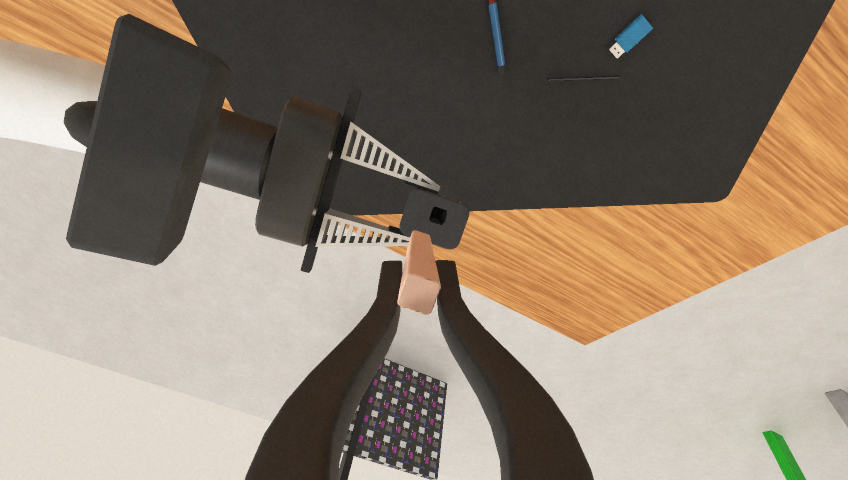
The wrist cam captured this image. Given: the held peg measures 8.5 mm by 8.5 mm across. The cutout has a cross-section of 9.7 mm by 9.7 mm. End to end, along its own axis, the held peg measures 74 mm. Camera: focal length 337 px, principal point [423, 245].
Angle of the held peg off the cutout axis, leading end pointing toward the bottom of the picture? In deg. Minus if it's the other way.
0
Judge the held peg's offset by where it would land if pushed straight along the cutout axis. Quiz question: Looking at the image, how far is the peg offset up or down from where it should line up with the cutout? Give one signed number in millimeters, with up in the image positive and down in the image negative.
-6.1 mm
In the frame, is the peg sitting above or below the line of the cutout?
Below
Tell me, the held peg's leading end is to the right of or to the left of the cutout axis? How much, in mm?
11.9 mm left
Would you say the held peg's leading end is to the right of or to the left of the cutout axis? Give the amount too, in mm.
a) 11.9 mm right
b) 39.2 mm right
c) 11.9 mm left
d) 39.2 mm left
c
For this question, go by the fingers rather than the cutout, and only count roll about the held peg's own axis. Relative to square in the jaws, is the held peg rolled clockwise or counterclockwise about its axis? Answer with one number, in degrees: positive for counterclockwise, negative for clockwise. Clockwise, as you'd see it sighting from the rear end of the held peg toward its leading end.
-19
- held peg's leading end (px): [419, 241]
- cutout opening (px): [438, 215]
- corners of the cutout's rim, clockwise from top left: [433, 205], [448, 210], [443, 225], [428, 220]
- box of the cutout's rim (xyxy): [428, 205, 448, 225]
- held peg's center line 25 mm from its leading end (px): [419, 252]
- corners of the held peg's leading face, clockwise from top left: [413, 229], [431, 235], [424, 253], [406, 247]
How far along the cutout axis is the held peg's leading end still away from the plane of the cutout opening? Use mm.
Hard to tell when looking along the axis: roughly 47 to 69 mm. A look from the side would settle it.
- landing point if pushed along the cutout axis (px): [418, 225]
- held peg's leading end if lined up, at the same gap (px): [445, 227]
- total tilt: 0°
